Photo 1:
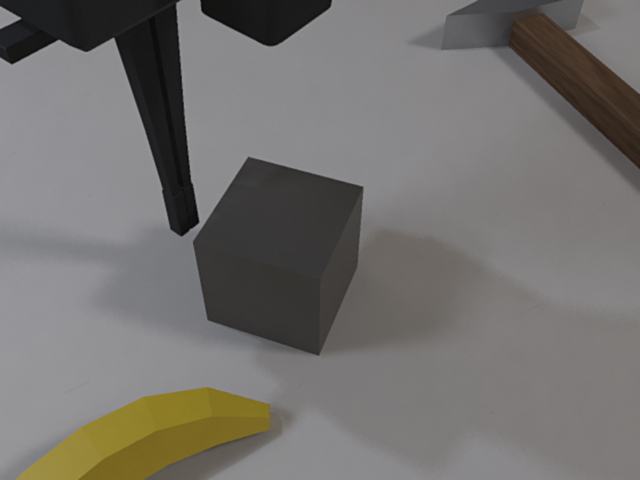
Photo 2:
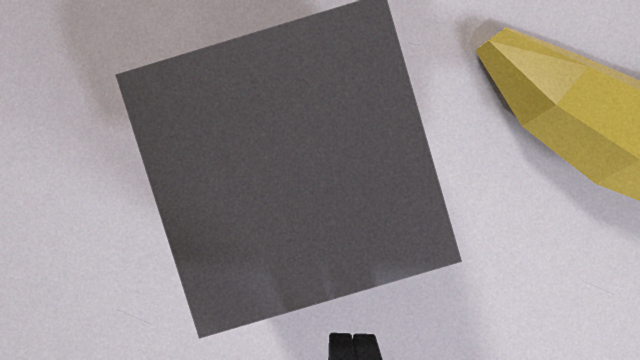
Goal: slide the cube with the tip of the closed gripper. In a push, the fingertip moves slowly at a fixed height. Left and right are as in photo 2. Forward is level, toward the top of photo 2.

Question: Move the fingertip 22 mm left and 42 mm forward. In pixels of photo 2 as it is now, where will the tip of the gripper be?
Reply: (268, 192)

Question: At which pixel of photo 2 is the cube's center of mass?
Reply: (297, 165)

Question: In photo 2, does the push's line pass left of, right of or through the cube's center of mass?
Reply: Left of it

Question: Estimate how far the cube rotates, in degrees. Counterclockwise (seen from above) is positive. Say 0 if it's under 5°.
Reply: -23

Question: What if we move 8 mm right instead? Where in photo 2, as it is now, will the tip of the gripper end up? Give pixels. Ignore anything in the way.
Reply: (381, 347)

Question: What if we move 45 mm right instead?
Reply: (518, 348)

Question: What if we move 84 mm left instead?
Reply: (39, 347)
